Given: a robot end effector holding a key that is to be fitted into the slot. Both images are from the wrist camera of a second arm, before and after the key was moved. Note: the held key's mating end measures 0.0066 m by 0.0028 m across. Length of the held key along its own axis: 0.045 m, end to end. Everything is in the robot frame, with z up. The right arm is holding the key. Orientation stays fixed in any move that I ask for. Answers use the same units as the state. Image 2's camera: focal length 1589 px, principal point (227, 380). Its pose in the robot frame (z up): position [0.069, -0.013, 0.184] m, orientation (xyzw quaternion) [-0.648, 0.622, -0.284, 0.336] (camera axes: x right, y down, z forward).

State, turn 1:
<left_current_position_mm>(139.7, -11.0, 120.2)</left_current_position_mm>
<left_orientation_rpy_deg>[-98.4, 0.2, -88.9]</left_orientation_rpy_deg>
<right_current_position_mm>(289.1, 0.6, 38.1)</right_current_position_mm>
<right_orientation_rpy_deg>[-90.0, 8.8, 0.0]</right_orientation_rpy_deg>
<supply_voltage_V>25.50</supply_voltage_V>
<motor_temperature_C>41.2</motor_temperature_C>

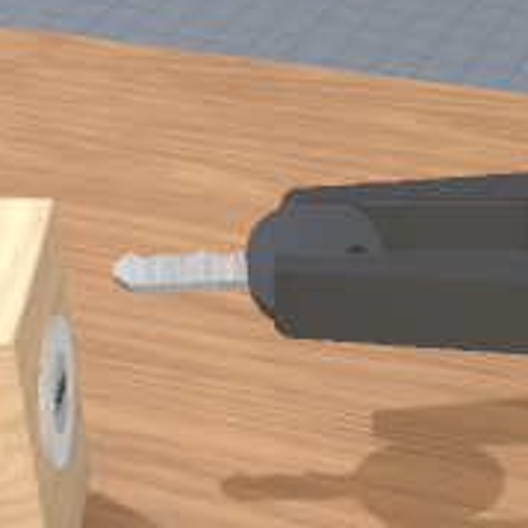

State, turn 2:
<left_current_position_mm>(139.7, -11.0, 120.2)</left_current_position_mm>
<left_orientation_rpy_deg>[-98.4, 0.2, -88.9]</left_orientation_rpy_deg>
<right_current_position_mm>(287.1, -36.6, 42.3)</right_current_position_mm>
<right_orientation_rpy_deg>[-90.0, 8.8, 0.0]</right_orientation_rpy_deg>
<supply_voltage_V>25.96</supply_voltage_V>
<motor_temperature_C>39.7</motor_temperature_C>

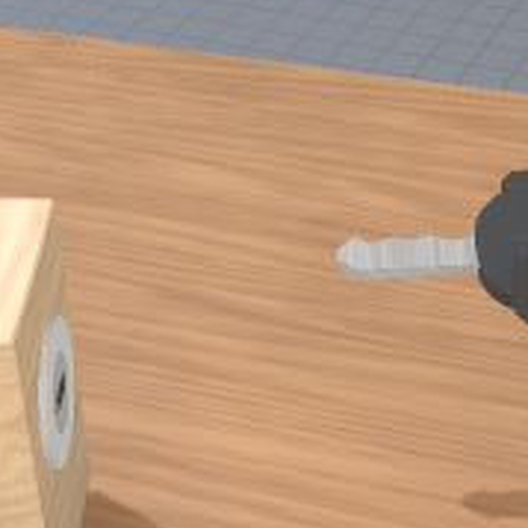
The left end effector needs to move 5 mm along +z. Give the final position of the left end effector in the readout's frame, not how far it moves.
(139.7, -11.0, 125.2)
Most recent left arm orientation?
[-98.4, 0.2, -88.9]
